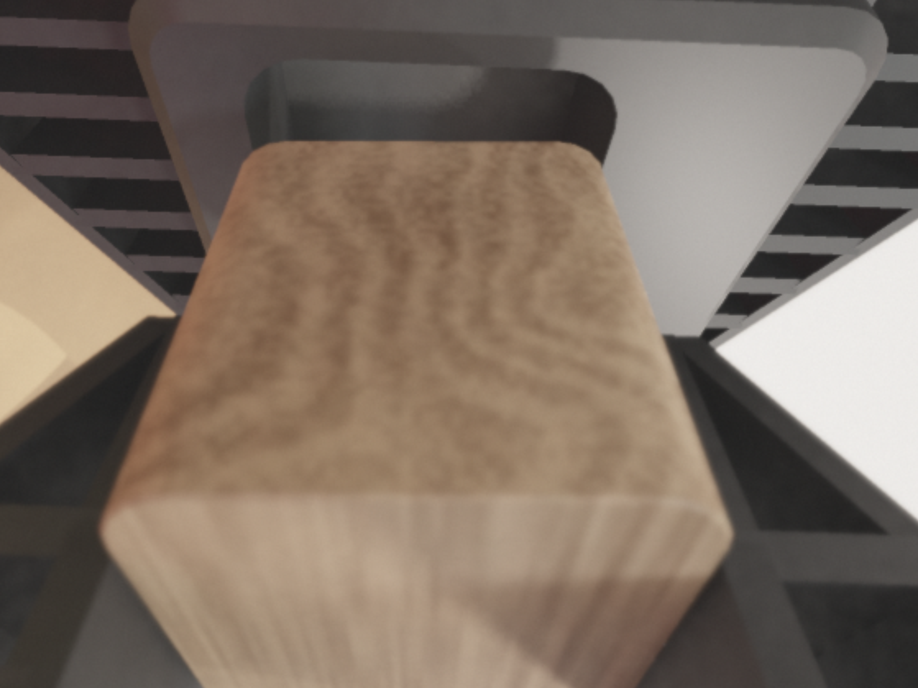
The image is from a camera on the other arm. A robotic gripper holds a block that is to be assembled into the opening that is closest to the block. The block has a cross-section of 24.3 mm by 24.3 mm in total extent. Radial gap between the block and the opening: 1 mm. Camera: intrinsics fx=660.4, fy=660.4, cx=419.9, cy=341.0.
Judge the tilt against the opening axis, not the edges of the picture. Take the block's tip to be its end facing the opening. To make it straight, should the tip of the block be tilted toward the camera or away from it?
The tip should be tilted 12° toward the camera.
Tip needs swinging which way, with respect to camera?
Toward the camera.
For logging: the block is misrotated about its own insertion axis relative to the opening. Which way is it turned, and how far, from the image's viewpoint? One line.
counterclockwise 2 degrees
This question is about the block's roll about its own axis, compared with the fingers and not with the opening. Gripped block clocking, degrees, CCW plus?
+2°
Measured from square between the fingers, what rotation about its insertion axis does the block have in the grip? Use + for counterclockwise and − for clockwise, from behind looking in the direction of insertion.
2°
